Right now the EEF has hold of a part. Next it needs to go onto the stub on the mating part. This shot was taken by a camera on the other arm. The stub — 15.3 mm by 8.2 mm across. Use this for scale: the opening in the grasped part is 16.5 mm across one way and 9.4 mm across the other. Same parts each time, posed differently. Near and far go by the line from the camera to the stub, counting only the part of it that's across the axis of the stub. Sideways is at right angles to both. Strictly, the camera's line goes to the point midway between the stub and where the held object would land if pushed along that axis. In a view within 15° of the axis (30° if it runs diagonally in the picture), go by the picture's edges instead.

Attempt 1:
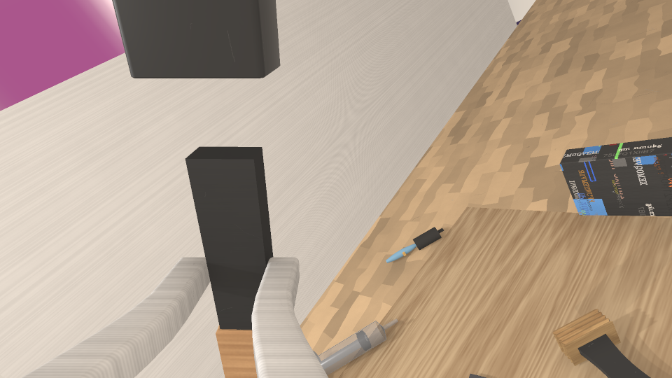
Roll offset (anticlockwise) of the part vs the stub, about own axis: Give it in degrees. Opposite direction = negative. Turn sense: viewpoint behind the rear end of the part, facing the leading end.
0
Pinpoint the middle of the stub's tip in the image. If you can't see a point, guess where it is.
(225, 152)

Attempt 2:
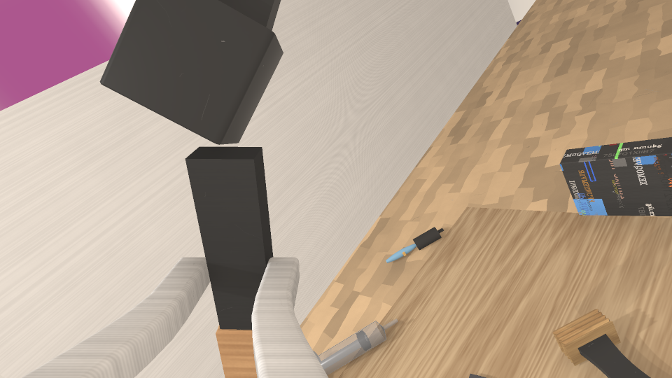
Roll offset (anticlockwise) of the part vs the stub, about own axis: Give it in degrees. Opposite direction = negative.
0
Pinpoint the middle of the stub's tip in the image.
(225, 152)

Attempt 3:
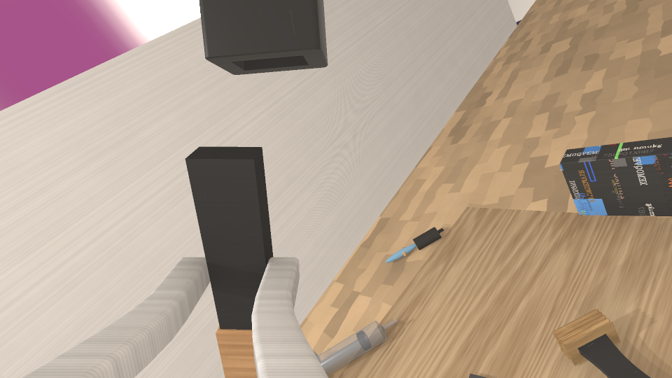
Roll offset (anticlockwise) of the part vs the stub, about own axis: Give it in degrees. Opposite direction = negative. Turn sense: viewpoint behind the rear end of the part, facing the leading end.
-1
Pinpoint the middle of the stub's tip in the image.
(225, 152)

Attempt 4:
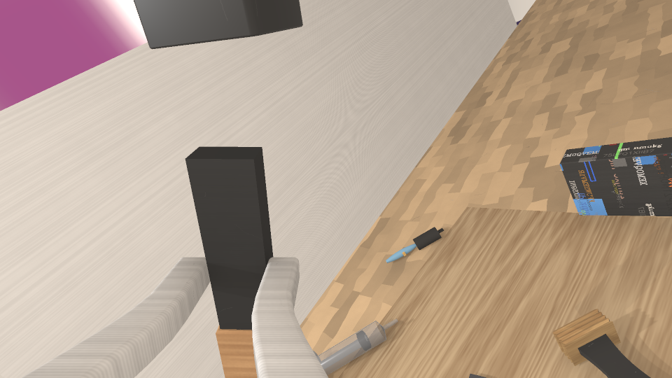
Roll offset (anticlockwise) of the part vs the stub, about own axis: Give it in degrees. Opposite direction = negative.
-20
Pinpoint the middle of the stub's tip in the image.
(225, 152)

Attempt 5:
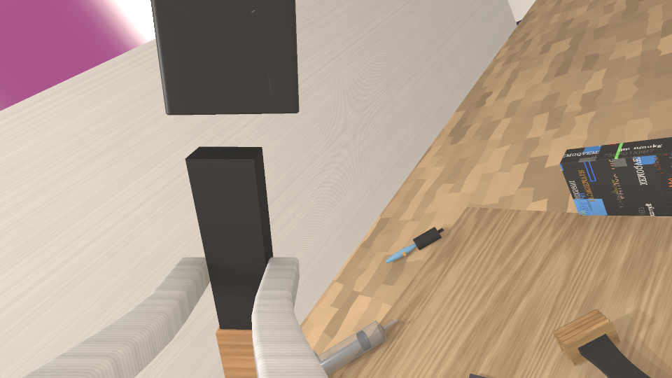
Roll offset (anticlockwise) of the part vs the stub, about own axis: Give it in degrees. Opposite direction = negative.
9
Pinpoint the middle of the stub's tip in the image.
(225, 152)
